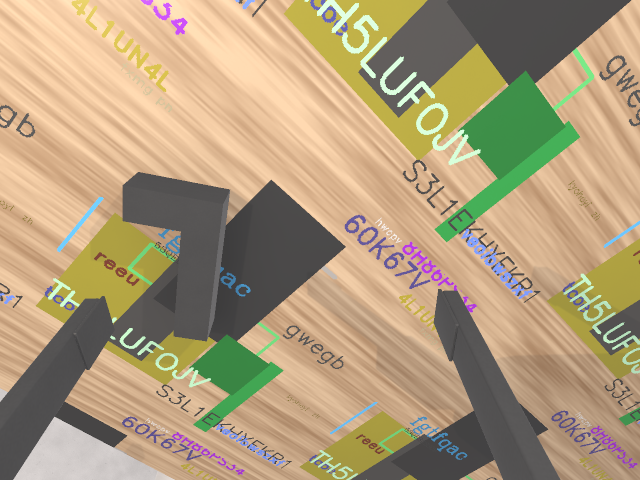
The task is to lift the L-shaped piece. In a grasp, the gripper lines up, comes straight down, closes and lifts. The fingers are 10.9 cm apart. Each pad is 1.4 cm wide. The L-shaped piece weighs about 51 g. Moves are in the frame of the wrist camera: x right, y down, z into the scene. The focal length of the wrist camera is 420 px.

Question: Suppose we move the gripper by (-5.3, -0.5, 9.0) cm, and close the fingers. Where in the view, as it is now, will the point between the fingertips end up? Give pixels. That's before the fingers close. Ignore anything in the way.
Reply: (194, 273)

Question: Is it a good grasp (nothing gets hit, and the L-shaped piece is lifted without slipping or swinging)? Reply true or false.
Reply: false
